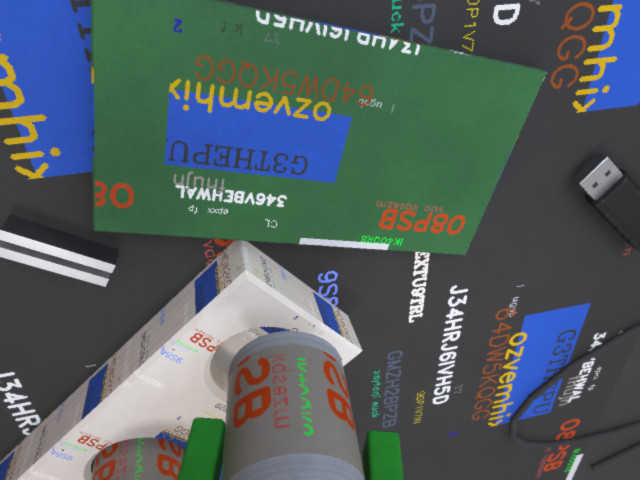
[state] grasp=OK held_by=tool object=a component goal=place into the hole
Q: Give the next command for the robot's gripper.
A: Tilt the component's rear end 7 deg to the right, pivoting on its leading end. Shift the component 7.2 mm to the left and 18.2 mm further from the camera. Then guide it straight in.

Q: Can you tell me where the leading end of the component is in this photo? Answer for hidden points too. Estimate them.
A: (286, 366)

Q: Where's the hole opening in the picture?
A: (261, 368)

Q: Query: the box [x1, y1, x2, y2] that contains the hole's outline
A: [210, 331, 309, 402]

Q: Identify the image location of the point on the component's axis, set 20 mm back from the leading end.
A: (290, 431)

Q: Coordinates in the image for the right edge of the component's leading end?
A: (334, 360)

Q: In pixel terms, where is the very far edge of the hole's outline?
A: (268, 400)

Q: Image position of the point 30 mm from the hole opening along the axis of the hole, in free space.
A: (275, 451)

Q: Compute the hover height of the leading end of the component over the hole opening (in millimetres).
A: 17.8

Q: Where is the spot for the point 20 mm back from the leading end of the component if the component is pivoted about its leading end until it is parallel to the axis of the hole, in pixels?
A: (300, 429)

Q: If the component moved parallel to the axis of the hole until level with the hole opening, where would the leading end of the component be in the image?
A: (275, 322)
